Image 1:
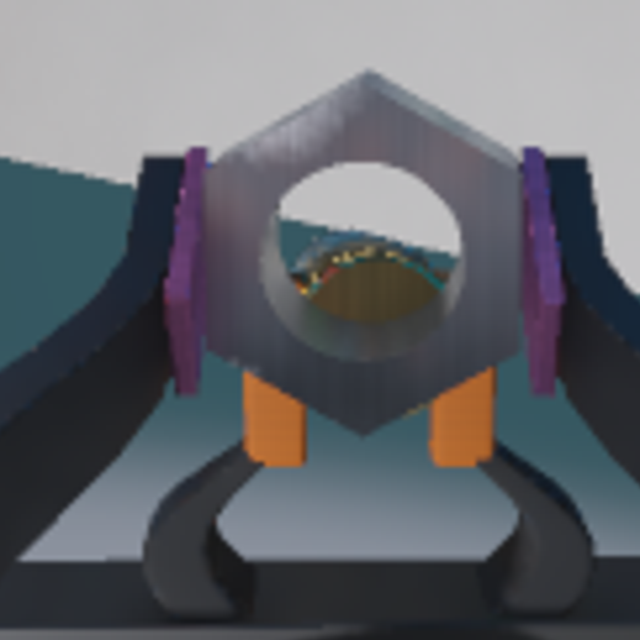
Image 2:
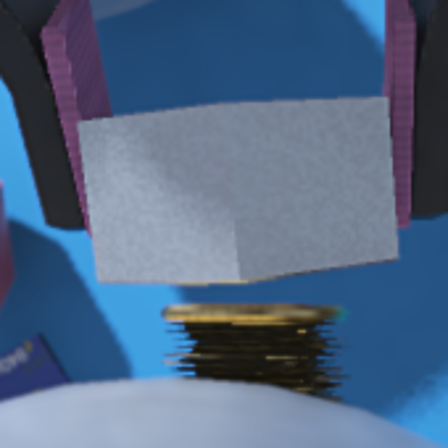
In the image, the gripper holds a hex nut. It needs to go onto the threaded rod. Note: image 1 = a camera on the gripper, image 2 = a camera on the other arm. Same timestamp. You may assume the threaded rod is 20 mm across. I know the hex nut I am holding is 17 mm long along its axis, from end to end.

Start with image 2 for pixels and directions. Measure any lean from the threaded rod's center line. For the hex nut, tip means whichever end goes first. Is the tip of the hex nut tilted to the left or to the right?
The tip is tilted to the right.
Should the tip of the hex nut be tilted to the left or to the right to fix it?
The tip should be tilted to the left.
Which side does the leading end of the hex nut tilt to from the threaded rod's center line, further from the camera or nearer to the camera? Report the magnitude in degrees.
9 deg further
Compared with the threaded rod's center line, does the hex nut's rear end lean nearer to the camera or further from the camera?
Nearer
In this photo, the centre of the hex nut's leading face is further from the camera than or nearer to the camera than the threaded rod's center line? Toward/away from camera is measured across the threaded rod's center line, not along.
Further
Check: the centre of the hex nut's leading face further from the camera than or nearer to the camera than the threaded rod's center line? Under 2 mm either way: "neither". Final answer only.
Further
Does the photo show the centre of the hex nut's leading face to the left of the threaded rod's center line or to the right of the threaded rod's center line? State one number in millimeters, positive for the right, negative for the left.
-0.1
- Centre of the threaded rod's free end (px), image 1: x=377, y=338
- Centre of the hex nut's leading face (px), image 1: x=369, y=232
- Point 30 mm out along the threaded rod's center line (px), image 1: x=390, y=361
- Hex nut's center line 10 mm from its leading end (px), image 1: x=365, y=249
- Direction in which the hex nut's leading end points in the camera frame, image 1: [0.05, -0.15, 0.99]
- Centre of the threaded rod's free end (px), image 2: x=255, y=305
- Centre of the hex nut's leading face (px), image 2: x=255, y=263
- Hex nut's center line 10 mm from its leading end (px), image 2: x=246, y=176
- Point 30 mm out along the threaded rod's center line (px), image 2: x=255, y=14
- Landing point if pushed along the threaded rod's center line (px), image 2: x=255, y=307
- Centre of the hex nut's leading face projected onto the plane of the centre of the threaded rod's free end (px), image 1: x=367, y=232
